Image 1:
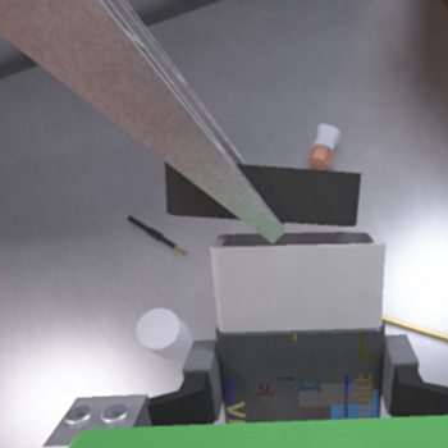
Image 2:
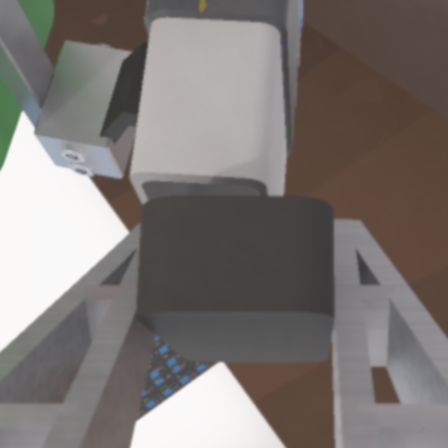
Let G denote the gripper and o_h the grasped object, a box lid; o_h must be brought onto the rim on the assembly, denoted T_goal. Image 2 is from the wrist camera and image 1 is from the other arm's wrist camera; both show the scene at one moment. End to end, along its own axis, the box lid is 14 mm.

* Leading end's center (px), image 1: [265, 217]
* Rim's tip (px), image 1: [298, 238]
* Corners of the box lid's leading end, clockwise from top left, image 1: [161, 214], [184, 208], [348, 219], [359, 227]
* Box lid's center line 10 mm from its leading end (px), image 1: [266, 182]
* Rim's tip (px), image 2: [214, 233]
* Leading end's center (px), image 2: [249, 247]
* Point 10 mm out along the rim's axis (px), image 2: [207, 292]
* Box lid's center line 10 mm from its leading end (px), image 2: [248, 313]
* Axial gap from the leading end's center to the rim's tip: 5 mm
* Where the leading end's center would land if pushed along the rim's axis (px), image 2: [252, 214]
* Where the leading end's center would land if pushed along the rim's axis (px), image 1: [266, 235]

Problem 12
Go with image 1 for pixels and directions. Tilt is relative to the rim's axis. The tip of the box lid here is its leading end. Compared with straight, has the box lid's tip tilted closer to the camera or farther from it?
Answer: Closer to the camera.

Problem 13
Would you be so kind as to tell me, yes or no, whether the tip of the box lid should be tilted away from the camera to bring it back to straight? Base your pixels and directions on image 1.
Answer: Yes

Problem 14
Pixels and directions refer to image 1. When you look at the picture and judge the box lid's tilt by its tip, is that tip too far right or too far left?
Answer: The tip is too far left.

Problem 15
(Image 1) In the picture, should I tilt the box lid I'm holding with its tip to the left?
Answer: No

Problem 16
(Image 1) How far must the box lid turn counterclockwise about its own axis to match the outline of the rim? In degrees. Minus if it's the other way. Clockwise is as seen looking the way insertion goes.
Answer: 0.0

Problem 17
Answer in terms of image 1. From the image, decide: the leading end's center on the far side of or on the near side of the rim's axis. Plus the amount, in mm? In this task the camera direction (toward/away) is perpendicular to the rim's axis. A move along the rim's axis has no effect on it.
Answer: Far side, 7 mm

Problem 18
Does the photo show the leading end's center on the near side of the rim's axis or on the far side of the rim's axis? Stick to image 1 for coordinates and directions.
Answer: Far side

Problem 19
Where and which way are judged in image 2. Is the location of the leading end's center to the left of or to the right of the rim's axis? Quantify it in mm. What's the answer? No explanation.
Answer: Right, 6 mm
